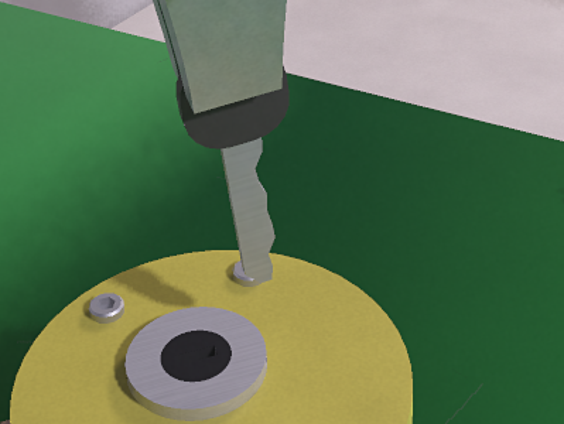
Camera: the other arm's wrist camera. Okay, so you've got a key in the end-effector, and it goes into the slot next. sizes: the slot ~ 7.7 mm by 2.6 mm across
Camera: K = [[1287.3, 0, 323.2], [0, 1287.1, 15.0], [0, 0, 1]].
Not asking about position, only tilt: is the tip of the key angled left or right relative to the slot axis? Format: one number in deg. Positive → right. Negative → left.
5
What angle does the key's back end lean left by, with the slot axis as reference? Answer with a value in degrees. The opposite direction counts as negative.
5
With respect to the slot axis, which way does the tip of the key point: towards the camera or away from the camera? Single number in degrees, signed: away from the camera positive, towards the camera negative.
1
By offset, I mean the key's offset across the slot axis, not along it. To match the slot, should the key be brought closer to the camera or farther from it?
Closer
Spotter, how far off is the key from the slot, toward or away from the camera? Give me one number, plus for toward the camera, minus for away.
-4 mm
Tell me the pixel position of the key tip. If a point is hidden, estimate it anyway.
[264, 277]
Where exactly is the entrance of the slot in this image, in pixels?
[196, 355]
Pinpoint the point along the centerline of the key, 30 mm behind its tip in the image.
[242, 147]
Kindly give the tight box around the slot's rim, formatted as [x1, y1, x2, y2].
[174, 345, 218, 365]
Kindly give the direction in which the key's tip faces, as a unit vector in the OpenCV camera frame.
[0.10, 0.85, 0.52]
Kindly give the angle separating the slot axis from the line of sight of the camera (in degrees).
46°
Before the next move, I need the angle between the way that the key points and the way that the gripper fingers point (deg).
1°
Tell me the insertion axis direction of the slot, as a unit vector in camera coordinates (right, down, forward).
[0.02, 0.87, 0.50]
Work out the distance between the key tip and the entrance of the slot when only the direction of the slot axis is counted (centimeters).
1.4 cm
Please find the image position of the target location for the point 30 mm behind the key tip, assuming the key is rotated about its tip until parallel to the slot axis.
[257, 143]
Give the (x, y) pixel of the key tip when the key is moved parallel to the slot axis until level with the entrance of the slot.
[267, 334]
